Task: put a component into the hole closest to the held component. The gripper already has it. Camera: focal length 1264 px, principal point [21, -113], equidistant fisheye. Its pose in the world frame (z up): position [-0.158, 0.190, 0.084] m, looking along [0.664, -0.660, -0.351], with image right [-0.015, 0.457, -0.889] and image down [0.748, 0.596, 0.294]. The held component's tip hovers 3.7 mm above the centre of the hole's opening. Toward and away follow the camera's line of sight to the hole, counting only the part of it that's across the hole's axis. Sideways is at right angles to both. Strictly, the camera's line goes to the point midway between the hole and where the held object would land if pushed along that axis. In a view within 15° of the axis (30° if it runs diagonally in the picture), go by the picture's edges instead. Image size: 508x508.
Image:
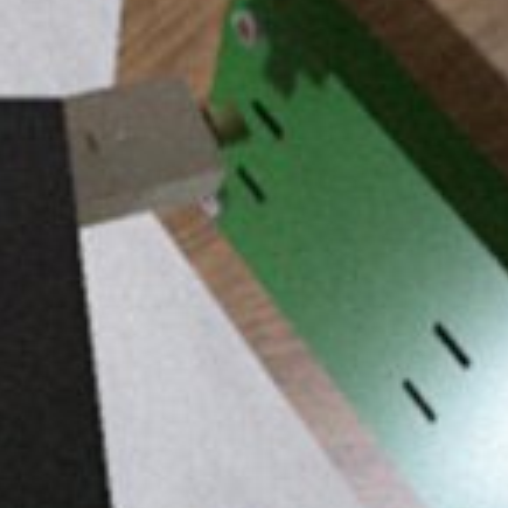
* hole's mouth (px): [267, 119]
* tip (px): [242, 120]
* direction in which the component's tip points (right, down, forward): [0.95, -0.16, 0.26]
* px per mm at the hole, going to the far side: 3.8
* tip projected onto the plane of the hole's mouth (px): [267, 109]
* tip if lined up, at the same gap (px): [242, 130]
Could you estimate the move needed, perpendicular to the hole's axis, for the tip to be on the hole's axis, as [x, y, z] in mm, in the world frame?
[1.4, 0.5, 0.0]
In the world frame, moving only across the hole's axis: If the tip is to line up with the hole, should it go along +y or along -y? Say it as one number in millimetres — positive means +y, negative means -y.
0
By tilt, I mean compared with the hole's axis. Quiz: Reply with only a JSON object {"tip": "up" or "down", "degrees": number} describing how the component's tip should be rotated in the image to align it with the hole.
{"tip": "up", "degrees": 9}
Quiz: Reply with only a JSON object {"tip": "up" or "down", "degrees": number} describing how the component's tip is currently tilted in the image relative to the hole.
{"tip": "down", "degrees": 9}
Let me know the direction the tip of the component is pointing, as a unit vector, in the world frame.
[0.03, 0.17, -0.98]
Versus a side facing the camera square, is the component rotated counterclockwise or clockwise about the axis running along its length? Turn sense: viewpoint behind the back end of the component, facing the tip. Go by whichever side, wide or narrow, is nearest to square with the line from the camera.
counterclockwise
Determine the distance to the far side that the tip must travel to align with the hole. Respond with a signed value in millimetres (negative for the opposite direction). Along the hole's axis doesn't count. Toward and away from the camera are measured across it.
+1
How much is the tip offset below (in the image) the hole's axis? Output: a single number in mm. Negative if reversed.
-1
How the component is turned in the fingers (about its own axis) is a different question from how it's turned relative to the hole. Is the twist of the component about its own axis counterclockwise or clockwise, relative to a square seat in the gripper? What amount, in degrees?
Unclear from this view: probably between 11° clockwise and 25° counterclockwise. A closer look or another angle would help.
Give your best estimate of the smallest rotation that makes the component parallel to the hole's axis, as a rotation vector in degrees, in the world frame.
[-10, 2, 0]
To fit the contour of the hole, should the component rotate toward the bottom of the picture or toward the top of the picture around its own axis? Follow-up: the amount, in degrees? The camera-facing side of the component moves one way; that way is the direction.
Unclear from this view: probably between 25° up and 11° down. I'd look again from closer, or from another side.
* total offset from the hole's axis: 1 mm
